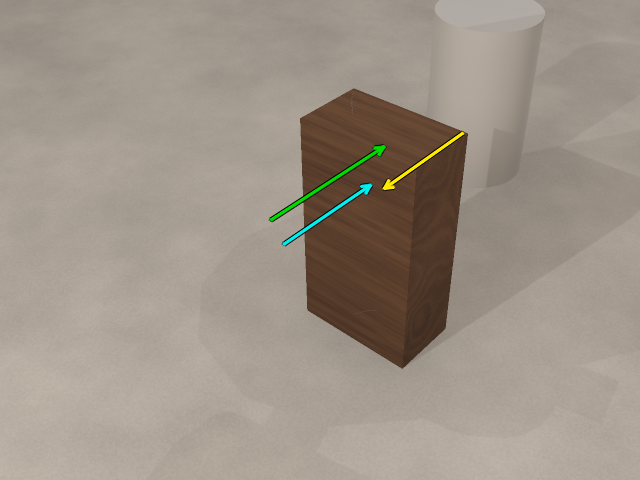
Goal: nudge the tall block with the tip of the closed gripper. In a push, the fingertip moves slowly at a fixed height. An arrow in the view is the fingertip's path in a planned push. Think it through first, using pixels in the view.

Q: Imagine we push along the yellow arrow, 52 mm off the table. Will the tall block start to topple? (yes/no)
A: Center of mass: (378, 231)
Path: (462, 133) to (384, 188)
The push is 52 mm up, and the edge of the base is 12 mm past the center of mass.
Tipping takes table friction over about 0.2, and most tables have more.
Answer: yes
